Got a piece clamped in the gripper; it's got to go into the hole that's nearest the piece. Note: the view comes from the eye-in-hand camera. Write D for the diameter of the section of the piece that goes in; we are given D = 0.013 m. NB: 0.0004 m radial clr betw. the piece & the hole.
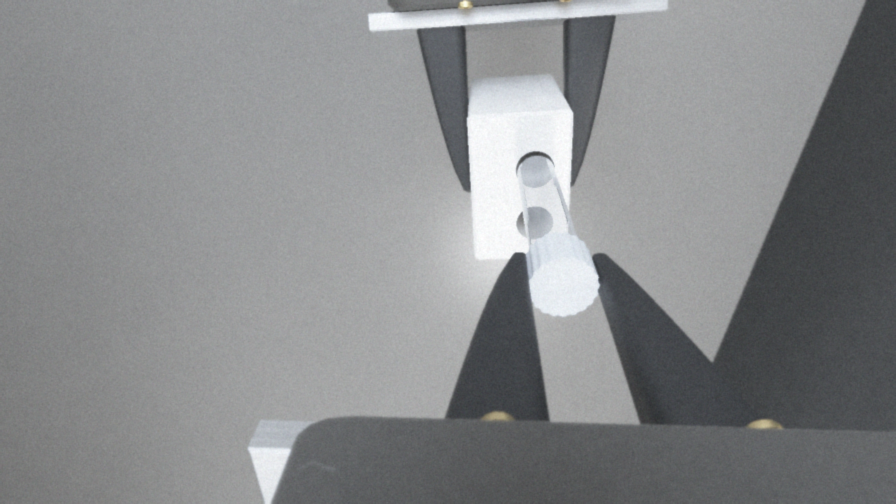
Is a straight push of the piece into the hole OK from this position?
Yes. It's lined up and straight, so guide it straight in.

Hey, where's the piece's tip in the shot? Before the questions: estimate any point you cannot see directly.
(535, 172)

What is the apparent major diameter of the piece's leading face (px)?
34 px

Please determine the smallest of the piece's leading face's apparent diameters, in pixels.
31 px

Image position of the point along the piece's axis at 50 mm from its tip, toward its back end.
(552, 241)

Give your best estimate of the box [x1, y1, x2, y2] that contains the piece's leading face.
[519, 156, 552, 188]

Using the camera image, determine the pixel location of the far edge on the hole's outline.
(539, 187)

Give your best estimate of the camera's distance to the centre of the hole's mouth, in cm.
19.4 cm

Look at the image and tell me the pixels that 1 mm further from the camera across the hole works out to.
2.7

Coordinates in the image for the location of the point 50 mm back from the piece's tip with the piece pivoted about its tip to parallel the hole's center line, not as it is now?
(552, 241)

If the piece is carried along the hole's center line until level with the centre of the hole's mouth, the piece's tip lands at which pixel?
(535, 169)

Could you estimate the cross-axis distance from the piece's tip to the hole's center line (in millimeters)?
0.0 mm
